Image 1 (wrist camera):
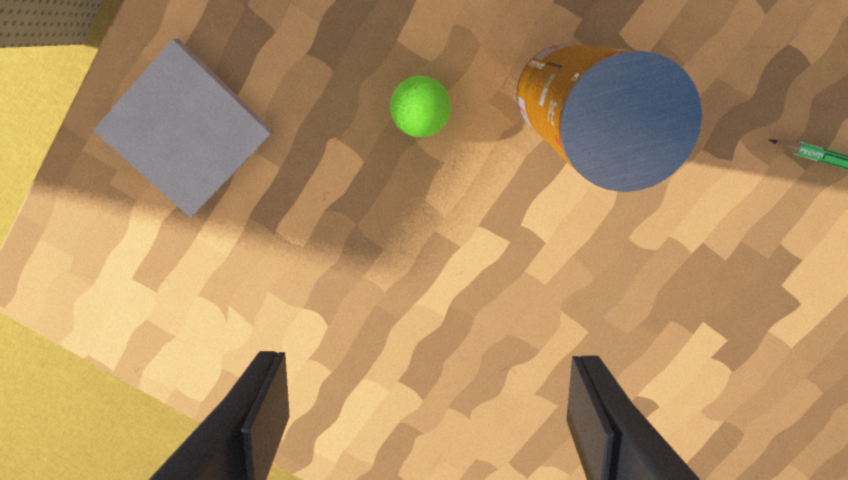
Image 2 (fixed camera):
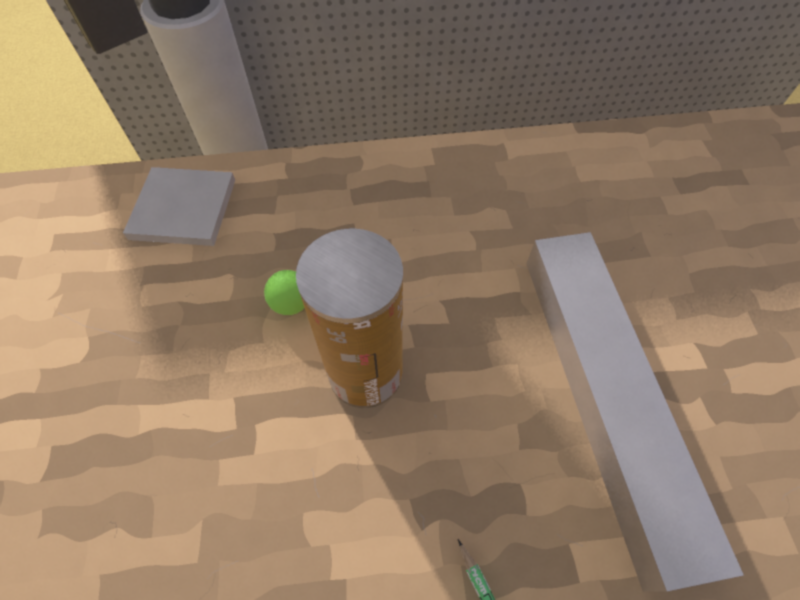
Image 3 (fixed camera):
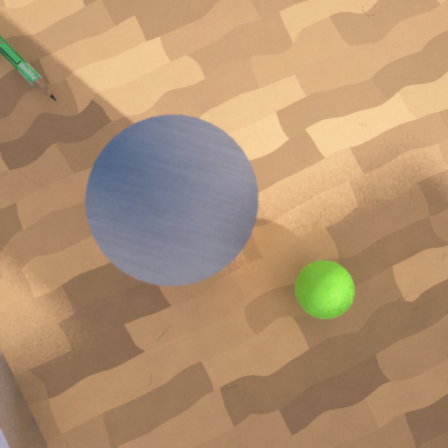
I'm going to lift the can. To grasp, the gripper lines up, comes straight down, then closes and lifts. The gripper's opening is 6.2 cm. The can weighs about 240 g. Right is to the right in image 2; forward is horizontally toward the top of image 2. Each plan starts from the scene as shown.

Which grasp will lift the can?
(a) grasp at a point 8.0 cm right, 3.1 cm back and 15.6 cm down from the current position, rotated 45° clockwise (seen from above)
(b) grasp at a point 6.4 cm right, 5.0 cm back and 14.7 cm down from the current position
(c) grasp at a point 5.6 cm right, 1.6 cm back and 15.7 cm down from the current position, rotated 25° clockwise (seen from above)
(a)

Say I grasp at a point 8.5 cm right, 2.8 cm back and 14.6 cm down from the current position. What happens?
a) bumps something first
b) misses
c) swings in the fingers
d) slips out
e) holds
e

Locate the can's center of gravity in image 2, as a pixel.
[359, 331]

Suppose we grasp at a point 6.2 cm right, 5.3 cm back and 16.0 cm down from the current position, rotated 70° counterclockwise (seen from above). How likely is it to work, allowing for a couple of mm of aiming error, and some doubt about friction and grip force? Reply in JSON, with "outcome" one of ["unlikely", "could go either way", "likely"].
{"outcome": "unlikely"}

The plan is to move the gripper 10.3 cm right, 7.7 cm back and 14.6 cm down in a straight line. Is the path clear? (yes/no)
no

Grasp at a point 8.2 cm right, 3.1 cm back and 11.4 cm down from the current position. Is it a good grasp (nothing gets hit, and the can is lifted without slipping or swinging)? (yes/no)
no
